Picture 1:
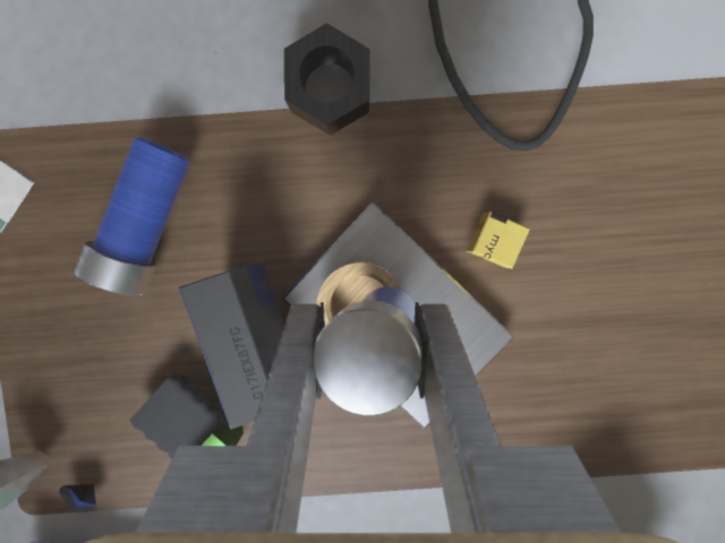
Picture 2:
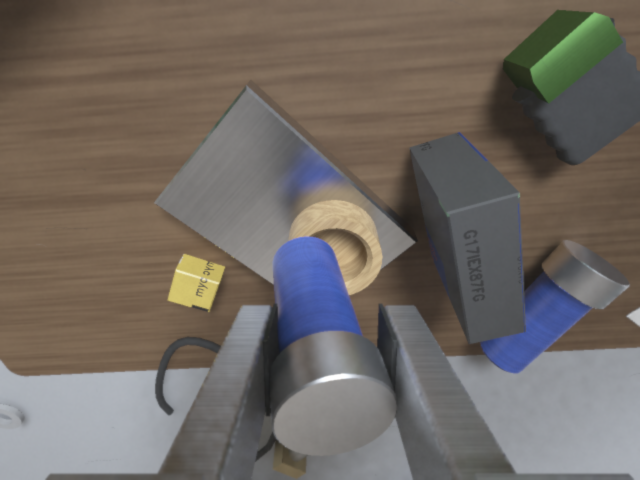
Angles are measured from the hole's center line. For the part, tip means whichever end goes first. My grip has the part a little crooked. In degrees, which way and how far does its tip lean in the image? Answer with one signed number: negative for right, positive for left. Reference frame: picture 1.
-9°
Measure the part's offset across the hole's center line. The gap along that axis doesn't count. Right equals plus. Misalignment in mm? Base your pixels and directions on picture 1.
12.1 mm
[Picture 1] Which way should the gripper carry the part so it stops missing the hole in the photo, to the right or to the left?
It should carry it to the left.
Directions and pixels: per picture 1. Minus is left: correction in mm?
-12.1 mm
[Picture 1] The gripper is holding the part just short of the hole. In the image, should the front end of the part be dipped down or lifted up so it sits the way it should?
down
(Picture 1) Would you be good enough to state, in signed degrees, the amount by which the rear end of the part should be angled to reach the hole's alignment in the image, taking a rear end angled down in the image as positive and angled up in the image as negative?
-2°
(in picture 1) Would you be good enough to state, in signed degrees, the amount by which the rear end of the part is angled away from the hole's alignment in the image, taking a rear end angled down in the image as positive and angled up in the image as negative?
+2°
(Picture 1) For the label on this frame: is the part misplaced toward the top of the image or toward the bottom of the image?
Bottom
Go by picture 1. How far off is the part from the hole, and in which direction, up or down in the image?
2.8 mm down
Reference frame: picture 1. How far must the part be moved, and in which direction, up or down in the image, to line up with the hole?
2.8 mm up
